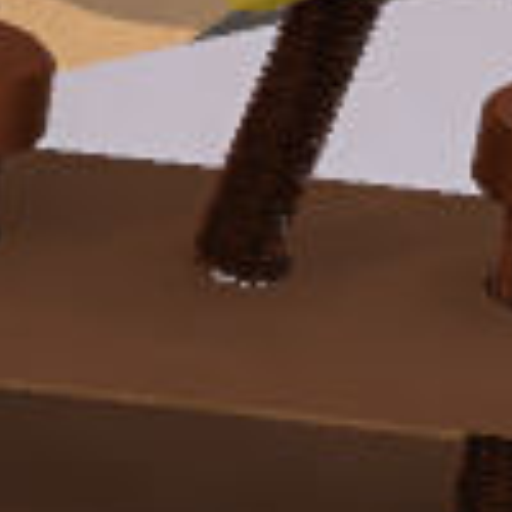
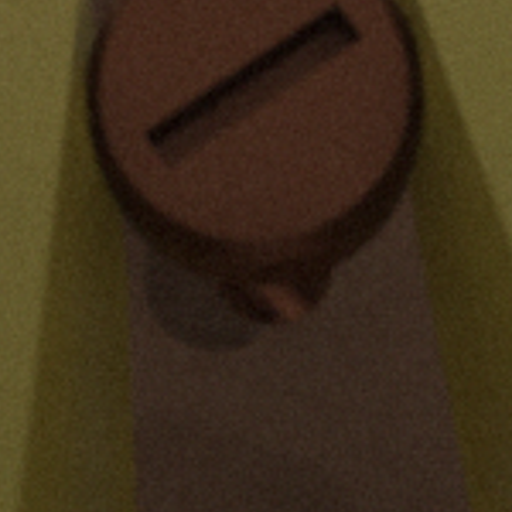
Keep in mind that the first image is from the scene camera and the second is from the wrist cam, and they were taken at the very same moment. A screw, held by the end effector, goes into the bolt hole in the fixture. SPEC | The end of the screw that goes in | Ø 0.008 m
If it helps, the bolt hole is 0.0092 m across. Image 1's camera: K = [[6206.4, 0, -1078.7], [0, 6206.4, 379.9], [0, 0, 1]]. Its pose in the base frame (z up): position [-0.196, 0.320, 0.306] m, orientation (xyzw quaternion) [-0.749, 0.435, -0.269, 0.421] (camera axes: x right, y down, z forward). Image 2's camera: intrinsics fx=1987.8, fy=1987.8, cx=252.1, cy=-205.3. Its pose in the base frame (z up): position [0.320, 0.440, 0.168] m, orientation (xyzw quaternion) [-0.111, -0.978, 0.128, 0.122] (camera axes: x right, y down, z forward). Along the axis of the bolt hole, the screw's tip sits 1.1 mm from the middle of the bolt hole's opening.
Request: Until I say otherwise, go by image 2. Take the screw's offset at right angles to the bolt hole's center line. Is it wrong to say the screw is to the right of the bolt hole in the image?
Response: No
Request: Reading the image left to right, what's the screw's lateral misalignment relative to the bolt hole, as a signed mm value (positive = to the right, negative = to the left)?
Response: +3.6 mm
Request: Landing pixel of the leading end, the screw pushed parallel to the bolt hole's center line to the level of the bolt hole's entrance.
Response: (268, 265)
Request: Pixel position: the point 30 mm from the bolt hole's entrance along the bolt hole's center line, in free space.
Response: (329, 247)
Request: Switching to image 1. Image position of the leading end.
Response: (227, 263)
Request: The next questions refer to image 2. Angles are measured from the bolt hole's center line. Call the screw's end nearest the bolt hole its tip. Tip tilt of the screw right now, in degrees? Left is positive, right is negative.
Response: -13.6°
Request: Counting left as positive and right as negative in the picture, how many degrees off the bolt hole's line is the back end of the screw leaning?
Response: 13.6°
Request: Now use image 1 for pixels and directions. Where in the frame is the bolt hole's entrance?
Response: (240, 258)
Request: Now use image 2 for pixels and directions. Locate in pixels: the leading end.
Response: (272, 264)
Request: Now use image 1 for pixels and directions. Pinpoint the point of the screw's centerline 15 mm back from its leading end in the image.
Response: (289, 114)
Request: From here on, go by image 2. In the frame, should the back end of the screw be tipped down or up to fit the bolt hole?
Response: down
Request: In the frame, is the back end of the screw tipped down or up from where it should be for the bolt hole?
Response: up
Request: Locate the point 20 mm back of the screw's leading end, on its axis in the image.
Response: (265, 198)
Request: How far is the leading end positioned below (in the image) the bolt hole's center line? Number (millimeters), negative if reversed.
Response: -0.7
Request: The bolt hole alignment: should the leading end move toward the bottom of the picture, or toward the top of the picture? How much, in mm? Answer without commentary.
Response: Down, 0.7 mm
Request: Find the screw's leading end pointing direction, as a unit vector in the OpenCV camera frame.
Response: [0.03, 0.40, 0.92]
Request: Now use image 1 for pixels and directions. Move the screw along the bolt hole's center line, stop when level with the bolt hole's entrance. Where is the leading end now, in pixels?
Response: (225, 274)
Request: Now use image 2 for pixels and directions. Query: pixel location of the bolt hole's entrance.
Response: (214, 276)
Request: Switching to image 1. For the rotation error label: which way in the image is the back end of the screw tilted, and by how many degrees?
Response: Right, 12.6°
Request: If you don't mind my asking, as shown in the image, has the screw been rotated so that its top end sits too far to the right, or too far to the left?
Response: Its top end sits 12.6° too far to the right.
